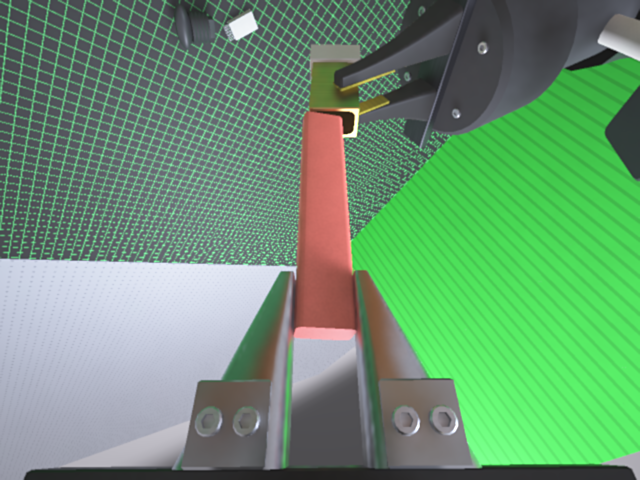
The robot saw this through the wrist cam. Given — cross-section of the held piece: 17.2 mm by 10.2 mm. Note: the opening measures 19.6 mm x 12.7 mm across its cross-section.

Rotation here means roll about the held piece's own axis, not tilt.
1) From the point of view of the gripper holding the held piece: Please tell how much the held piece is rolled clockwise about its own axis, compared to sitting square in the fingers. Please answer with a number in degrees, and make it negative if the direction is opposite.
11

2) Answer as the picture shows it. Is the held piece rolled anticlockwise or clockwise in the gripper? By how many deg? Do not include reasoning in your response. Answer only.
clockwise, 11°

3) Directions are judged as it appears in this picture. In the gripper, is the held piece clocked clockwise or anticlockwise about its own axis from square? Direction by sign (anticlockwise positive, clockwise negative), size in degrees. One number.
-11
